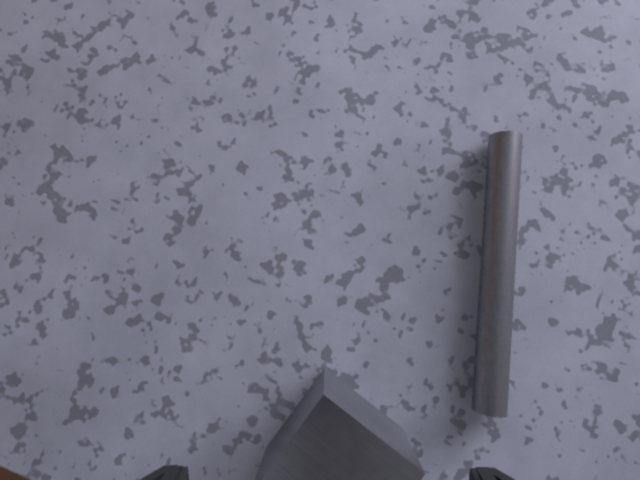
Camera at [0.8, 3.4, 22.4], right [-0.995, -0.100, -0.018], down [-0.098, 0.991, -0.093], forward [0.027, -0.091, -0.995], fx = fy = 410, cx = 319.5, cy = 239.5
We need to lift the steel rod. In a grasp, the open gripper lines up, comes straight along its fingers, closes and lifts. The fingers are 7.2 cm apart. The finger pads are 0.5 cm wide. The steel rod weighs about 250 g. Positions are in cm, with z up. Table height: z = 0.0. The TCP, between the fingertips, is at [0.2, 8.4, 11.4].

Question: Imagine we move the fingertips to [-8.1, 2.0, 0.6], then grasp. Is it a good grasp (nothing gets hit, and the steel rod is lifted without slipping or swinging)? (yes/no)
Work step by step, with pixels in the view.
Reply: Open fingertips: [429, 268] and [567, 268]
Their height above the table: 0.6 cm
Way in: clear.
The fingers overlap it by 1.2 cm from their tips.
Width at the pads: 1.6 cm
Once gripped, the pads press on it about 5° from head-on.
Weight: about 250 g
Center of mass: [497, 269]
The pads can hold that.
Answer: yes

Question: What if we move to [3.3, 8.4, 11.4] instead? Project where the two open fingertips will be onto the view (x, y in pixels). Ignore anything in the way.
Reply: [74, 460] and [350, 462]

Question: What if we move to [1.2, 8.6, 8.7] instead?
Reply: [186, 437] and [410, 438]

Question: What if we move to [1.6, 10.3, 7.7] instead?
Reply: [178, 473] and [387, 475]

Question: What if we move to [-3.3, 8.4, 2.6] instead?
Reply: [326, 393] and [480, 394]

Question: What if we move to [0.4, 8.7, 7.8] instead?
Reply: [217, 433] and [427, 434]
